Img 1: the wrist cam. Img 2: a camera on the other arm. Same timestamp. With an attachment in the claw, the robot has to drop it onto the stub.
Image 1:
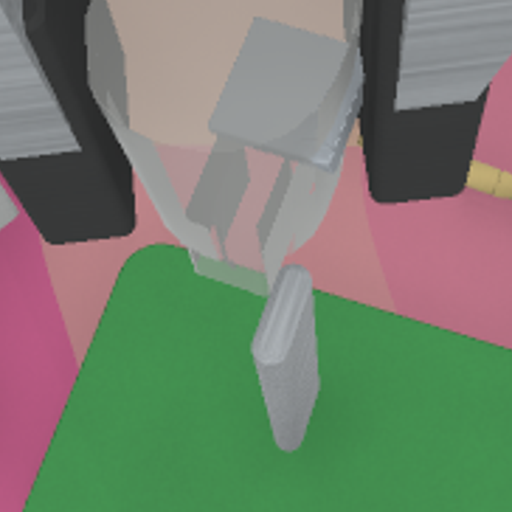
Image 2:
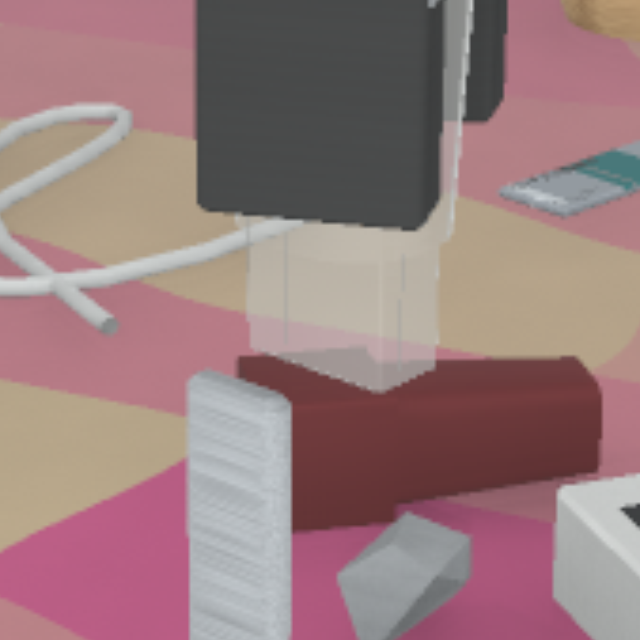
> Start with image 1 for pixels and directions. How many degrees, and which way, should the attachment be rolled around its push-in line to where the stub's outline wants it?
1.8° counterclockwise.
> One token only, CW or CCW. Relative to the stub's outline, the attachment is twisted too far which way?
CW
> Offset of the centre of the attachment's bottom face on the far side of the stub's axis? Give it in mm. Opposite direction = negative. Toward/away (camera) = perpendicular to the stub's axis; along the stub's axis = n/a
10.1
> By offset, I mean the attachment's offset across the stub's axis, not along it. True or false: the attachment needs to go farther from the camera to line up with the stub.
False
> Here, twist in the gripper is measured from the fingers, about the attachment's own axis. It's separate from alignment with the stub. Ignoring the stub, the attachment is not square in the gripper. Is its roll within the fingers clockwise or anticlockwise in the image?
Clockwise
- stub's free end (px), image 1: (281, 310)
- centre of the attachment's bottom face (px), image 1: (258, 218)
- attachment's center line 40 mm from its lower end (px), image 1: (226, 38)
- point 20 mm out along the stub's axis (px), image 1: (272, 249)
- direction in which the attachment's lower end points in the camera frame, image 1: [0.08, 0.39, 0.92]
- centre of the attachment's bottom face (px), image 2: (341, 357)
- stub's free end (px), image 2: (238, 384)
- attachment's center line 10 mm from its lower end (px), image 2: (342, 262)
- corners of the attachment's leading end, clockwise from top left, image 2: (246, 348), (306, 322), (438, 367), (379, 395)
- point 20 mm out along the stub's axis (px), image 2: (238, 193)
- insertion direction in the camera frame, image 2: [-0.01, 0.91, 0.42]
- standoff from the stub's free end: 3.5 mm
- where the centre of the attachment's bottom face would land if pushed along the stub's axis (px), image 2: (341, 390)
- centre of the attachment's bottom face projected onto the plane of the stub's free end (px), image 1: (260, 229)
